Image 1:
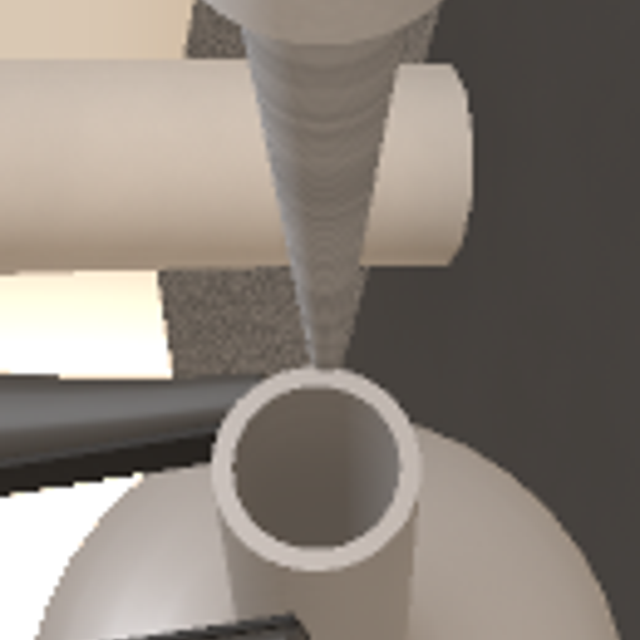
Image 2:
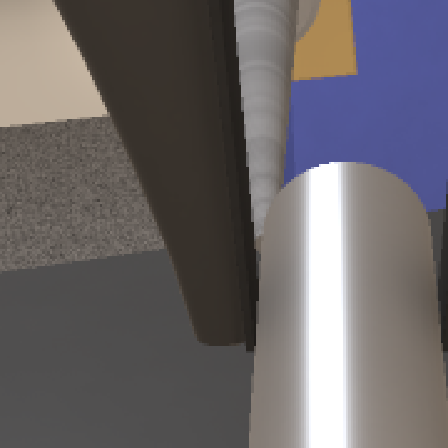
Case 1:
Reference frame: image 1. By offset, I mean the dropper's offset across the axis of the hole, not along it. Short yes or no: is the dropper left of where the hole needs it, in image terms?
No
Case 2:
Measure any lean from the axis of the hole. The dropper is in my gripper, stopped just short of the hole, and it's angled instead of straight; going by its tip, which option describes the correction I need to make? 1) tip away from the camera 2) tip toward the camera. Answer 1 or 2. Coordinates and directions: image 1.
1
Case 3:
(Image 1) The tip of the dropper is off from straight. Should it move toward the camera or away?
away
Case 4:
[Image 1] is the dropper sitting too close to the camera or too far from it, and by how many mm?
too far from the camera, 7.0 mm
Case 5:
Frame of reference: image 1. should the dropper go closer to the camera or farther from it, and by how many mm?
closer to the camera, 7.0 mm
